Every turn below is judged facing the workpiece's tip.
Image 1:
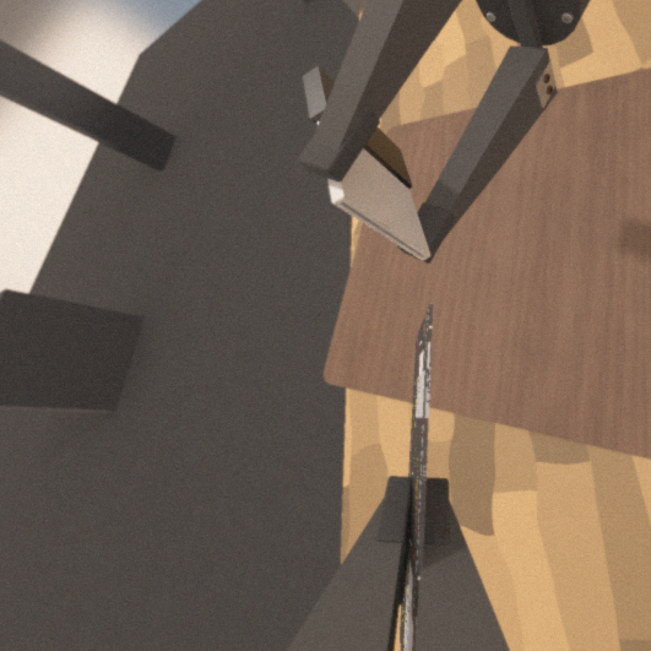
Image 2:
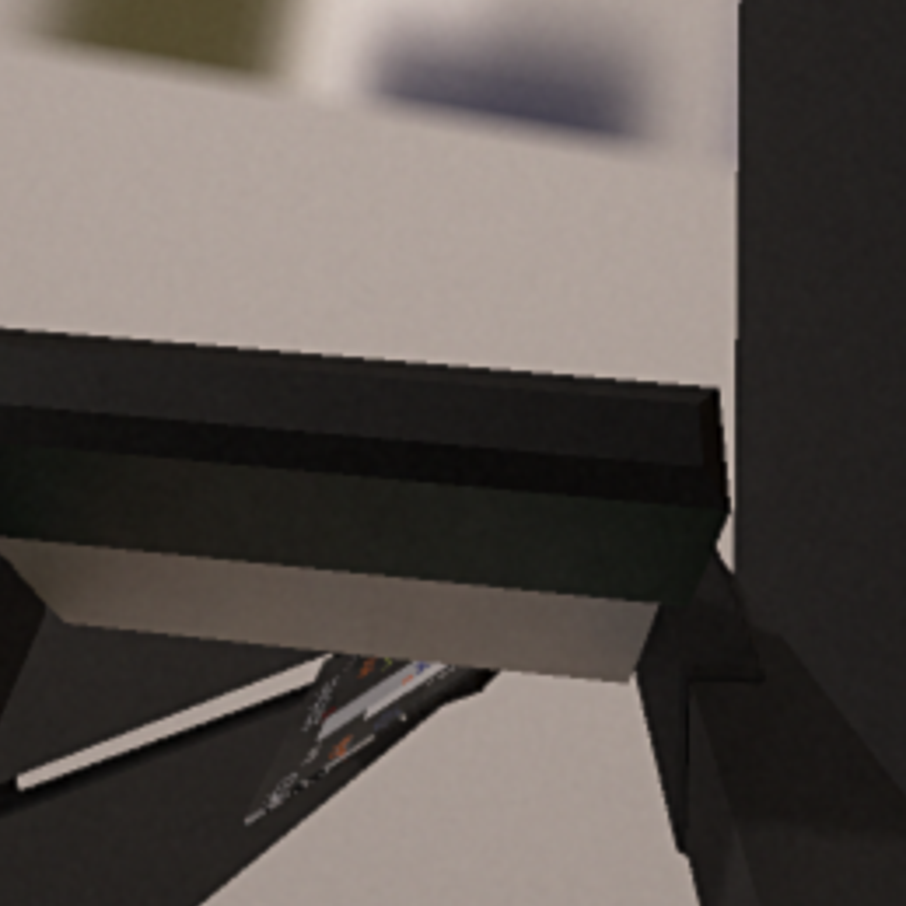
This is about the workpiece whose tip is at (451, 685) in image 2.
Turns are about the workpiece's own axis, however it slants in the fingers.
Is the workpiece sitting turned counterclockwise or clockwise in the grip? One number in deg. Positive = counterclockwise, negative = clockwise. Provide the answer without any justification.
+7

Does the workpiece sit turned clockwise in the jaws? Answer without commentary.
no
